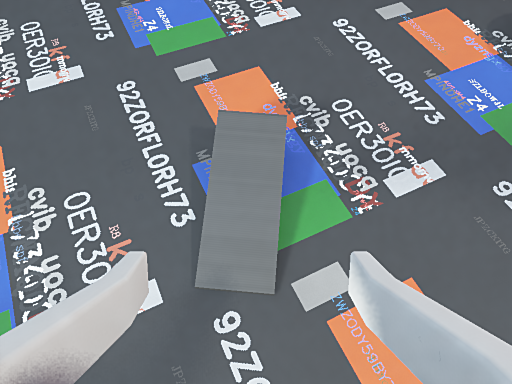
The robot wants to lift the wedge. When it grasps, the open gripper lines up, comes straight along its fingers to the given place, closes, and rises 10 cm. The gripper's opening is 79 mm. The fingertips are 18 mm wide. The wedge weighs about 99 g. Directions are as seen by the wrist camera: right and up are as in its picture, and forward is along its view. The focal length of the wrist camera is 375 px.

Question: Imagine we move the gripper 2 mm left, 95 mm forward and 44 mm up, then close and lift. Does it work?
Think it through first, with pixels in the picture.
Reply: Open fingertips: (187, 173) and (310, 173)
Their height above the table: 30 mm
Way in: clear.
Between the pads: nothing. They close 4 mm short of it.
Answer: No.

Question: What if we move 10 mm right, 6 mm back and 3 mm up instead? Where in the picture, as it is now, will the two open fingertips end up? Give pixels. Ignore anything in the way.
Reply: (170, 269) and (381, 269)

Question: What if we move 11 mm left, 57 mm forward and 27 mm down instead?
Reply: (158, 300) and (303, 300)

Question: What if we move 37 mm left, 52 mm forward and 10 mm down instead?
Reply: (105, 270) and (254, 270)

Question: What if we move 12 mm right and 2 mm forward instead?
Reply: (178, 272) and (377, 272)

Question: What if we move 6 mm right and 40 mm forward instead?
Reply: (183, 256) and (342, 256)

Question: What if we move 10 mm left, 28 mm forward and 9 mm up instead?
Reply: (143, 241) and (313, 242)
